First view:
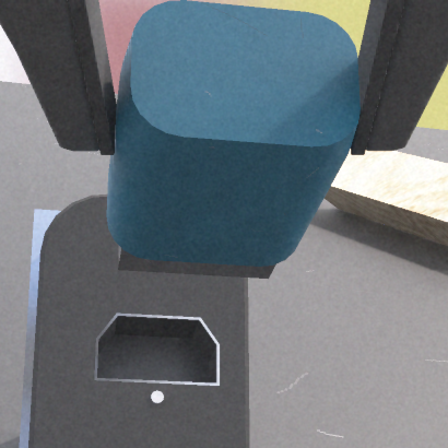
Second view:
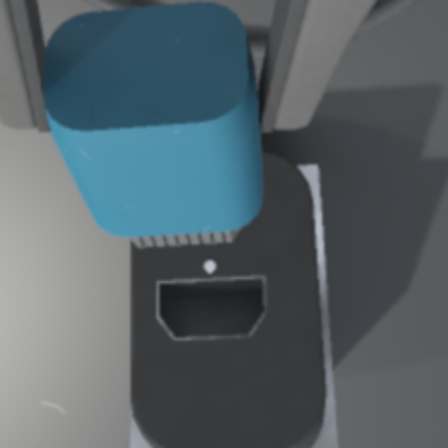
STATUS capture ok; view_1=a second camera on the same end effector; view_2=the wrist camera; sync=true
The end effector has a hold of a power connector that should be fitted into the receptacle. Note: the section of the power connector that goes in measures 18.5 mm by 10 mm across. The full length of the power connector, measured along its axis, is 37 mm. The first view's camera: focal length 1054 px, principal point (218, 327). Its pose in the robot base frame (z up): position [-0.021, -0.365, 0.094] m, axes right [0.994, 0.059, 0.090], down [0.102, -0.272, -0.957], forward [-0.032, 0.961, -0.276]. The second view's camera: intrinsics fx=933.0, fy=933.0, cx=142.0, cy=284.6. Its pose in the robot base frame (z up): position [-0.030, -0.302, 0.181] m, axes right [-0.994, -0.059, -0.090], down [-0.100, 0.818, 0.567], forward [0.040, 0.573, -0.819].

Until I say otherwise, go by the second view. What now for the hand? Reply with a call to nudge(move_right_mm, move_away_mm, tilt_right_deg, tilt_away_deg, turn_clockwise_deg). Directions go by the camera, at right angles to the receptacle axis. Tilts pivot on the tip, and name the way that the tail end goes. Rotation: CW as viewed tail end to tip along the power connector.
nudge(0.1, 0.2, 0, 0, 0)
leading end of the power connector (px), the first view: (194, 238)
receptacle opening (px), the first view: (158, 348)
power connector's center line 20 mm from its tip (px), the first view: (218, 161)
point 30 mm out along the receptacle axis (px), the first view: (180, 280)
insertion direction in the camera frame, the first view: [-0.15, 0.33, 0.93]
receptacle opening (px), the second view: (211, 308)
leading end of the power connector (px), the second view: (184, 212)
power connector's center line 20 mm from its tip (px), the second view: (165, 144)
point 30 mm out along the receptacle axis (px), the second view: (194, 247)
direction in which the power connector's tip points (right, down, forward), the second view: [0.15, 0.33, 0.93]
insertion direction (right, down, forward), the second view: [0.15, 0.33, 0.93]
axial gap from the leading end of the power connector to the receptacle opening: 43.7 mm
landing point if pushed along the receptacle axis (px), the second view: (210, 309)
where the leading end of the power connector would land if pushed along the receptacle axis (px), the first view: (158, 347)
